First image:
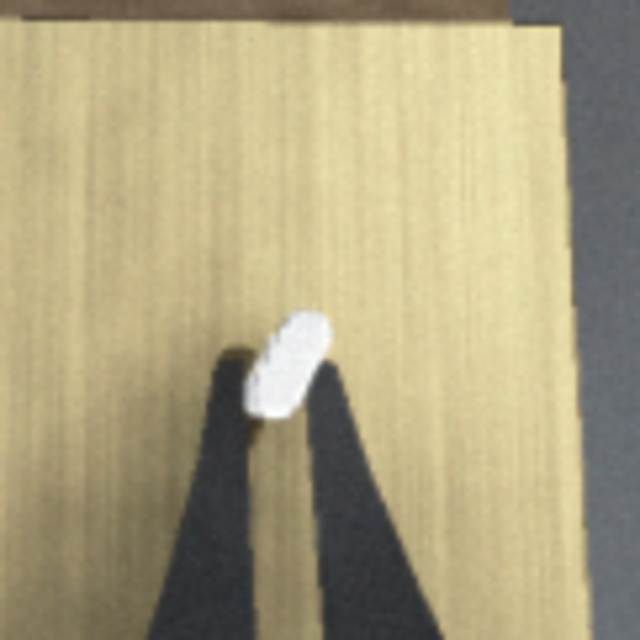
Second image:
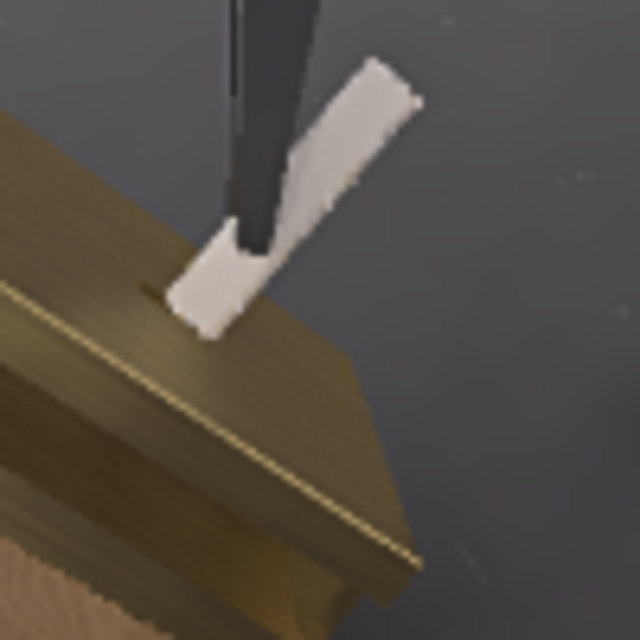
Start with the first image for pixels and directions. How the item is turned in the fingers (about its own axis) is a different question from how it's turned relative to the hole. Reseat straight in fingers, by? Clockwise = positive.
-29.0°
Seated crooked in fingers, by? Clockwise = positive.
+29.0°
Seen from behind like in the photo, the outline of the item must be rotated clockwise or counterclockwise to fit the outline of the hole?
counterclockwise
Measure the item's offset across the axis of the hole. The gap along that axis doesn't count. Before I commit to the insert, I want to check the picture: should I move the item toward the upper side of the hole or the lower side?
Move it toward the lower side in the picture.
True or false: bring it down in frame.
True
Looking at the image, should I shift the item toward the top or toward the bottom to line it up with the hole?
Shift it toward the bottom of the image.
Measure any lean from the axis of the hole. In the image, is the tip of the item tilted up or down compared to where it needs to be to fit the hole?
down
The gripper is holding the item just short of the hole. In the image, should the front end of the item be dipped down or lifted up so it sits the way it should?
up
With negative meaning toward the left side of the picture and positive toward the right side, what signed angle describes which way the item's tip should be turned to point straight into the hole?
-2.6°
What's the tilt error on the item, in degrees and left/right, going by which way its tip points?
2.6° right
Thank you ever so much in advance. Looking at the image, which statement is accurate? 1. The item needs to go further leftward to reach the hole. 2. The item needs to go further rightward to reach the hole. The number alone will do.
1
